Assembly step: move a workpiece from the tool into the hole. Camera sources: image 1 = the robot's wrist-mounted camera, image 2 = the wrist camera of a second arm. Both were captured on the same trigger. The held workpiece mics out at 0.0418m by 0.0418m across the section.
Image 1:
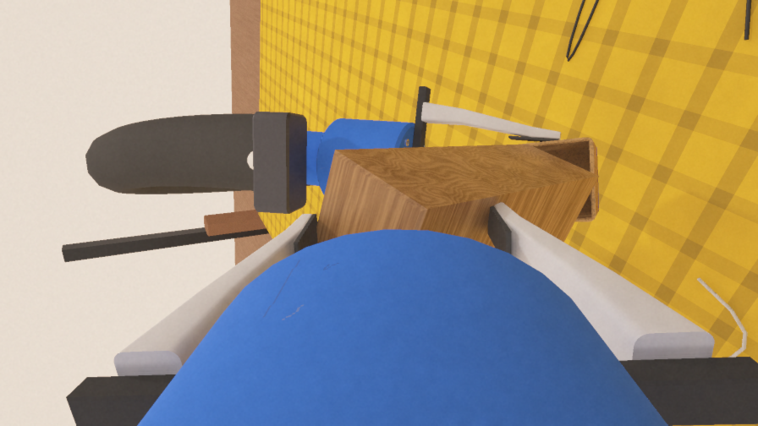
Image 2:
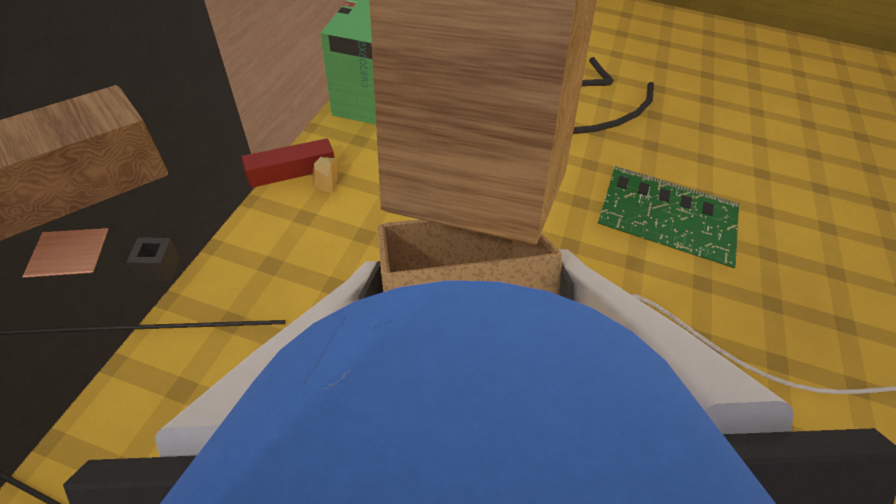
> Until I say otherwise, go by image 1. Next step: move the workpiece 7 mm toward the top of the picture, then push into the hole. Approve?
No. Tilt the workpiece's tail end 16° right and 4° toward the top of the picture, pivoting on its tip. Turn it 29° counterclockwise, as seen from its tail end. Then make that move, and push it straight in.
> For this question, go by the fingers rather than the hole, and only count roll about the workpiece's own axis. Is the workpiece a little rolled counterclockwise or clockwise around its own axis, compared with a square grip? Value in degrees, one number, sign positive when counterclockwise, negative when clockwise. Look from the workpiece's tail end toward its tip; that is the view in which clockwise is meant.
-27
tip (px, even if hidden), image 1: (545, 193)
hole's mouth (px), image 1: (549, 182)
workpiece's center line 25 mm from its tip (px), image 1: (525, 198)
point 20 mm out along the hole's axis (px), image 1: (544, 182)
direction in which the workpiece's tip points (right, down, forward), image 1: [0.70, -0.13, 0.70]
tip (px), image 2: (479, 193)
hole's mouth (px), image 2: (459, 236)
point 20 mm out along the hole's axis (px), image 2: (455, 168)
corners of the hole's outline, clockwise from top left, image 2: (384, 224), (511, 210), (554, 252), (389, 271)
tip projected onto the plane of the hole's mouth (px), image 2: (481, 234)
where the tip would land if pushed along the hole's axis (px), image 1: (548, 193)
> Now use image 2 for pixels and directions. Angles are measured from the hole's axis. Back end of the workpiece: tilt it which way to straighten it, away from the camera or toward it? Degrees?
Away from the camera, 15°
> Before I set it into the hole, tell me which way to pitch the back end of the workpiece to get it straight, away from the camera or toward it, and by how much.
Away from the camera by 15°
